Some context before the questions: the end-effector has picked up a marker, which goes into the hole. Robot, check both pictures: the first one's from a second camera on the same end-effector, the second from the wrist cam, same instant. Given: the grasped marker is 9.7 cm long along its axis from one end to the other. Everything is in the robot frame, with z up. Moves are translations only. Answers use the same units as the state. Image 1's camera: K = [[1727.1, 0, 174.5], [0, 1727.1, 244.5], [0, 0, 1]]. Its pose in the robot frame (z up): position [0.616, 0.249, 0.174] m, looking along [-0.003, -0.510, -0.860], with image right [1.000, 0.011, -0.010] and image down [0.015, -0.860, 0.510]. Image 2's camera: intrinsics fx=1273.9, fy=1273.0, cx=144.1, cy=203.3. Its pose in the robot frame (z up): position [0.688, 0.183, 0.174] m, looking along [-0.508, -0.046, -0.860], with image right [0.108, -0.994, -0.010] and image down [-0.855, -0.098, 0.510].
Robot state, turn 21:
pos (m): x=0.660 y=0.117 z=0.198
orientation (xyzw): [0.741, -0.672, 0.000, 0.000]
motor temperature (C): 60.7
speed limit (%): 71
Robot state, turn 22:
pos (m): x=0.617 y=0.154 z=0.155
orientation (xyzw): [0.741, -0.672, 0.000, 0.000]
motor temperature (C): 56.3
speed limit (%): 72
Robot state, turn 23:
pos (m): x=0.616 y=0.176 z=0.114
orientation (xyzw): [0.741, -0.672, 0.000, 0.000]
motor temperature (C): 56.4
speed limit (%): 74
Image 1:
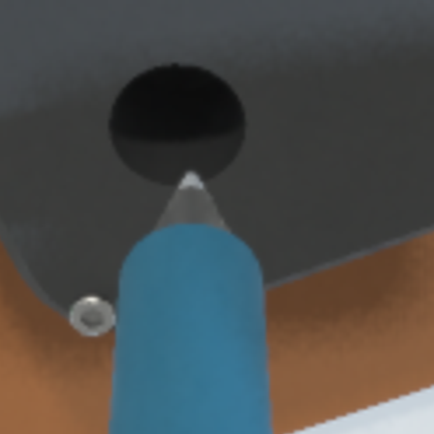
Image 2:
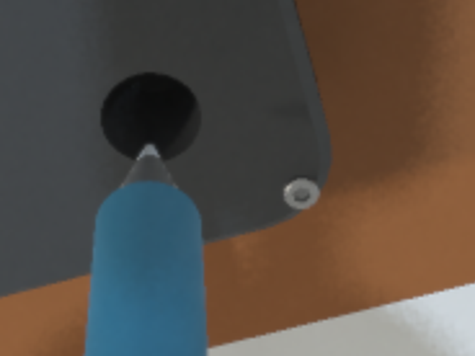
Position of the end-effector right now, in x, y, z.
x=0.616 y=0.176 z=0.114

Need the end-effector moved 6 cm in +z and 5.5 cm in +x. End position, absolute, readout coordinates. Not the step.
x=0.671 y=0.176 z=0.174
